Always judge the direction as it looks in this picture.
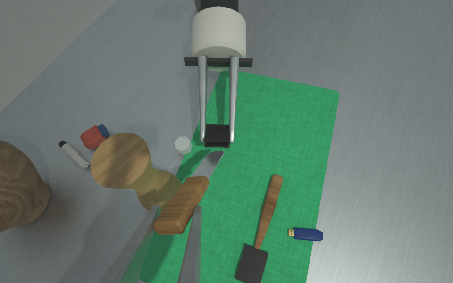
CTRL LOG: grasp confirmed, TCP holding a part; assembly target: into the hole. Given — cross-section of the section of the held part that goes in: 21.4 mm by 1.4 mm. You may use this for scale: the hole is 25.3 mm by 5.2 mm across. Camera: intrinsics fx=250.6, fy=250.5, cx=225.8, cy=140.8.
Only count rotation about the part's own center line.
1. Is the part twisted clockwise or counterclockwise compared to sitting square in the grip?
counterclockwise
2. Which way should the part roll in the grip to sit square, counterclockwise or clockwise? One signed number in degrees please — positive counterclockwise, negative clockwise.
-14
